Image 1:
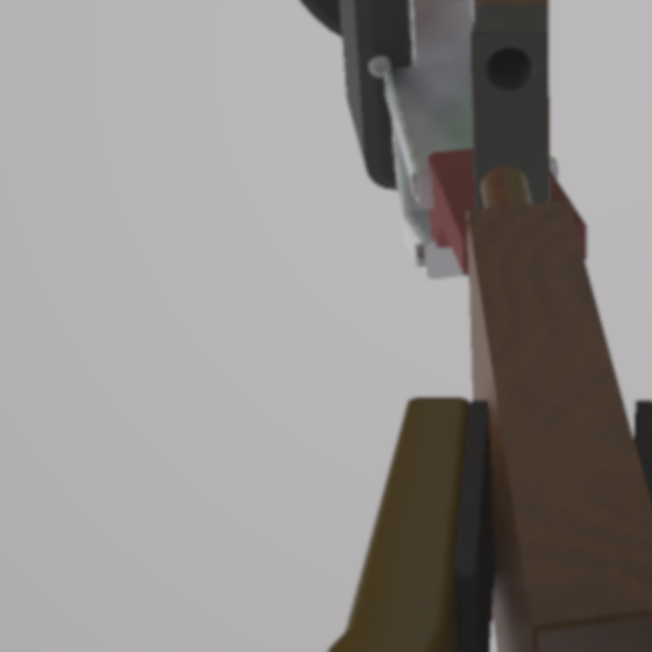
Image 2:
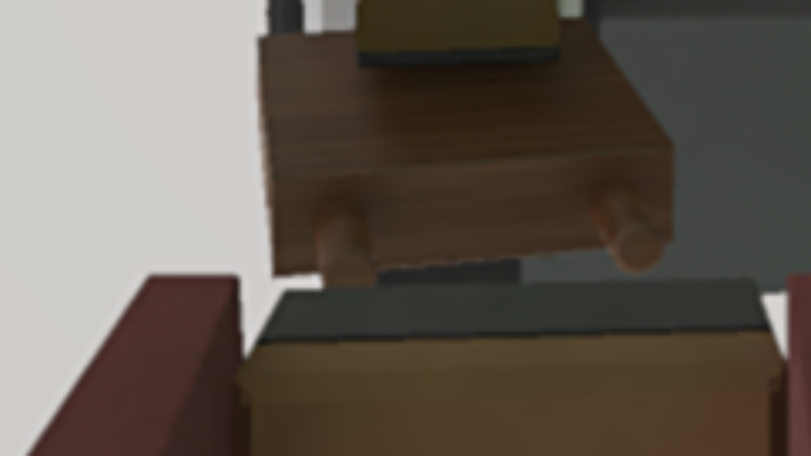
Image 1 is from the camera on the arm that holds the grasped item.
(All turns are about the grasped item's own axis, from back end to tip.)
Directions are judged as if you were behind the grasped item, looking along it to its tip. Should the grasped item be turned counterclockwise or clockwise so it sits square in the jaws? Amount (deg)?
Counterclockwise, 0.9 deg
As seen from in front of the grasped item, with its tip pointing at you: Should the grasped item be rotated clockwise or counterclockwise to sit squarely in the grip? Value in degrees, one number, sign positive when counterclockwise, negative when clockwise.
-0.9
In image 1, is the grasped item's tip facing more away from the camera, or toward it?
Away
